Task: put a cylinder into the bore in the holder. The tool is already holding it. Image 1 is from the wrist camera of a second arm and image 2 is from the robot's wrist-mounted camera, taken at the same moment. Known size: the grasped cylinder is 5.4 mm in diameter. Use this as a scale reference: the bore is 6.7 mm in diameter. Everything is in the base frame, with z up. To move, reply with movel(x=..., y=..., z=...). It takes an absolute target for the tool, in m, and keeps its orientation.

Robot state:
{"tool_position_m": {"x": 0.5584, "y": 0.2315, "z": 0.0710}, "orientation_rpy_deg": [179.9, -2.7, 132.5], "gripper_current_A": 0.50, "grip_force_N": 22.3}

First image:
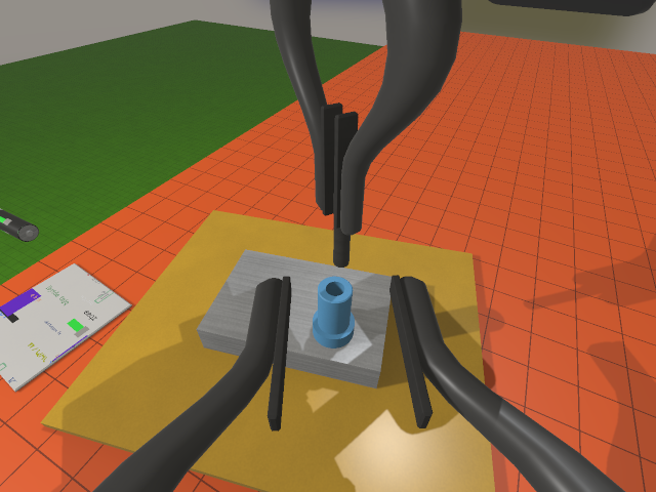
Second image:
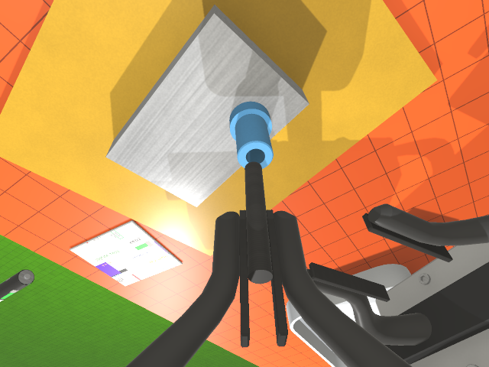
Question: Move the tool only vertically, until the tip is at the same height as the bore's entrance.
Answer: movel(x=0.5584, y=0.2315, z=0.0607)
